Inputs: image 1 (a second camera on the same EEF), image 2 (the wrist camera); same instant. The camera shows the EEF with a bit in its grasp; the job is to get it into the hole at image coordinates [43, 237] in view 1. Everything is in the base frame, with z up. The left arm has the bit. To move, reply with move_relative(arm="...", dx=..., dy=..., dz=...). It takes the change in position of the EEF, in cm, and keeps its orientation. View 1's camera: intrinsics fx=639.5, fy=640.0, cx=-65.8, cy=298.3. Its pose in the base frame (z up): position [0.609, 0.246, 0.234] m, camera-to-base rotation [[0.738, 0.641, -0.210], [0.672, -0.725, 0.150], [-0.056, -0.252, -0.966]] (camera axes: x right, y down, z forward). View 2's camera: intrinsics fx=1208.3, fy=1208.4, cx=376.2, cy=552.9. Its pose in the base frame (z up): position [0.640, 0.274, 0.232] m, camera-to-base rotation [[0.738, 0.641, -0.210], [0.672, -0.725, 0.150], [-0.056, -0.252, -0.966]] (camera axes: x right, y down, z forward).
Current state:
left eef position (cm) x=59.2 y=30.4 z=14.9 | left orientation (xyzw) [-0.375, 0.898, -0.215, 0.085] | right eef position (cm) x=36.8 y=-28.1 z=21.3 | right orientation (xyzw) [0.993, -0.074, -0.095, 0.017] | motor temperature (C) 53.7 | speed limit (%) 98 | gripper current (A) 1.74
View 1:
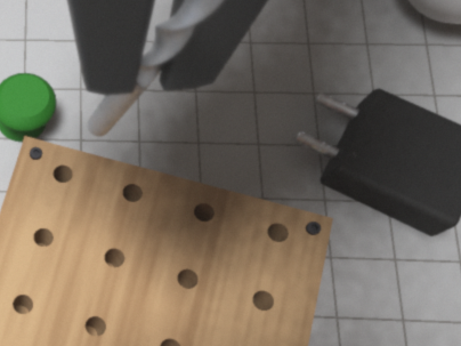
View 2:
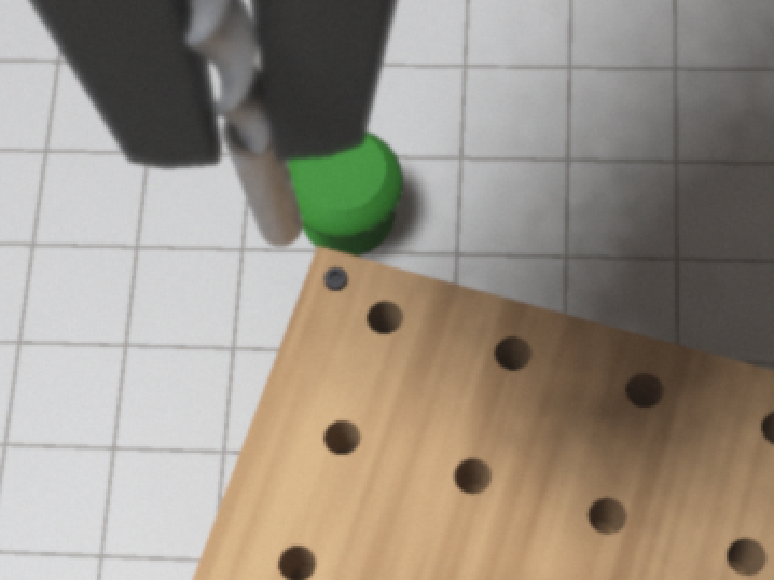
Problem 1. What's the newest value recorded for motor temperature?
53.7 C

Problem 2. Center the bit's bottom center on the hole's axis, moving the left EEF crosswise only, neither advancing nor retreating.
move_relative(arm="left", dx=-0.6, dy=0.6, dz=0.0)
